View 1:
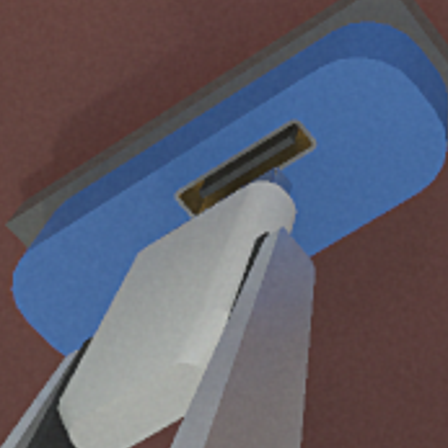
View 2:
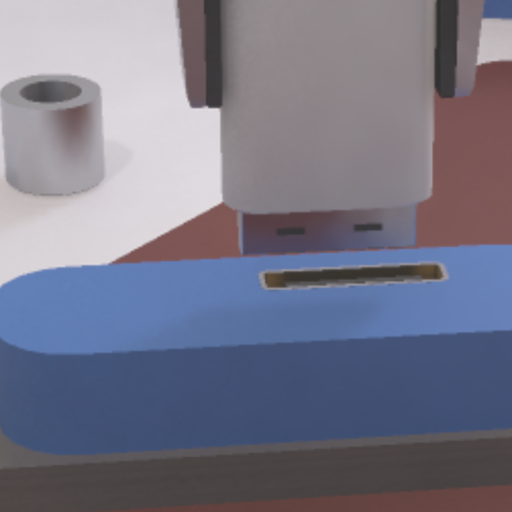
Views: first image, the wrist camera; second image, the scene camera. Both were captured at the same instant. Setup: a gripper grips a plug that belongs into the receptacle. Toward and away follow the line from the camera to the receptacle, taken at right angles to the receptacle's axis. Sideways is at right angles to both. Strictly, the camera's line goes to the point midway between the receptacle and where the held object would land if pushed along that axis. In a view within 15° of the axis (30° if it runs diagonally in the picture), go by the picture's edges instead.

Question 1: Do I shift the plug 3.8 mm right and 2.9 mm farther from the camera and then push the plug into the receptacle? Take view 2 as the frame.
Yes. It's already straight, so go ahead.
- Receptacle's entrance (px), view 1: [245, 170]
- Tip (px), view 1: [226, 211]
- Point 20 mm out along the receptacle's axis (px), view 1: [216, 238]
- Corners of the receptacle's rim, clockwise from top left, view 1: [177, 195], [295, 121], [314, 144], [196, 217]
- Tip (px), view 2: [327, 245]
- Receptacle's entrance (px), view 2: [353, 276]
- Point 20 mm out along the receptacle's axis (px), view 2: [354, 147]
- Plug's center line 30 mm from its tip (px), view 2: [327, 45]
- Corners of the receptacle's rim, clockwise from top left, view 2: [263, 273], [438, 263], [444, 279], [266, 288]
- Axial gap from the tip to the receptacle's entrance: 6.2 mm
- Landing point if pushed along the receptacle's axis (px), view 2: [327, 284]
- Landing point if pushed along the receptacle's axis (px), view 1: [234, 191]
